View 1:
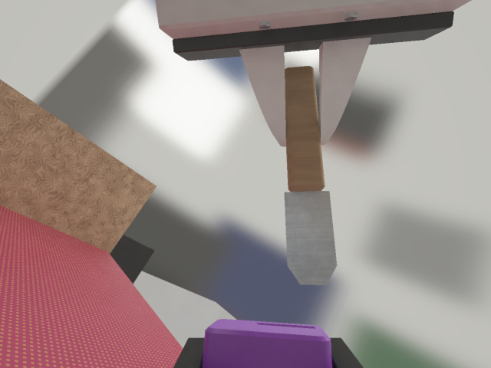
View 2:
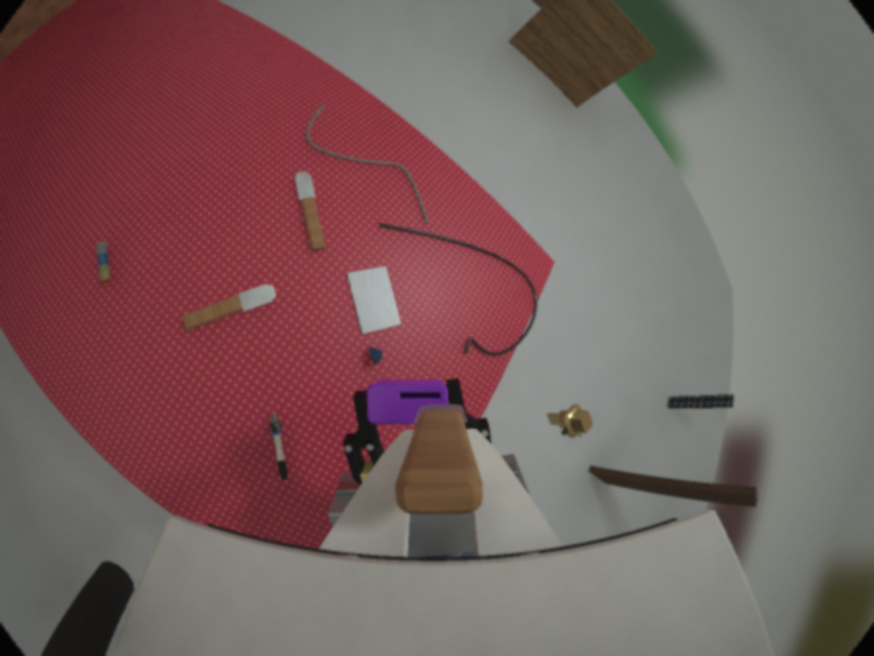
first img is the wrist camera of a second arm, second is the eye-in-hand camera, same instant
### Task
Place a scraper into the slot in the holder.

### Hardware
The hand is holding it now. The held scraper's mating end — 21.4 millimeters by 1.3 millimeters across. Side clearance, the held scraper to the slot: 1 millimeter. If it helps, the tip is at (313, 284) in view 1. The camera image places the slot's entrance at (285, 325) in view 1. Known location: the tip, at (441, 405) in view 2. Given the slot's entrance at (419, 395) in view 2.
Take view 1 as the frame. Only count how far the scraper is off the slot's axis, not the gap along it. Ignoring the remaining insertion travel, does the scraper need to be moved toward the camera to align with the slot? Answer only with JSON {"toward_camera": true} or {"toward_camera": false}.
{"toward_camera": false}

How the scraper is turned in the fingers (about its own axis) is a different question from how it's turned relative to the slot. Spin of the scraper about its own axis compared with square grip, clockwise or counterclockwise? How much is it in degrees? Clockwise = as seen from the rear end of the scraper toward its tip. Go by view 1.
0°

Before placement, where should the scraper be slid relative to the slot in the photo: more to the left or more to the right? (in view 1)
It should be slid more to the left.

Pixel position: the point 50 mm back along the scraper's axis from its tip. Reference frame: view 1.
(305, 176)

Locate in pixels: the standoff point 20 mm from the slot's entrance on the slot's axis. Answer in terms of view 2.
(418, 400)

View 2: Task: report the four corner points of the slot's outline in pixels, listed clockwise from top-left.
(399, 393), (439, 392), (439, 398), (399, 398)

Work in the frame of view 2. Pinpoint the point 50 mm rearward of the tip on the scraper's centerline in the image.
(440, 425)

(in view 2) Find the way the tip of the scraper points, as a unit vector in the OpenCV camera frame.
[0.02, 0.07, 1.00]

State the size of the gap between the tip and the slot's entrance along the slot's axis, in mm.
17.0 mm

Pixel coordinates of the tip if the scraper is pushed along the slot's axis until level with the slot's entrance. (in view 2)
(440, 400)

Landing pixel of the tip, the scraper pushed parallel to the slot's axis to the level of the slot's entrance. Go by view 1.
(314, 328)
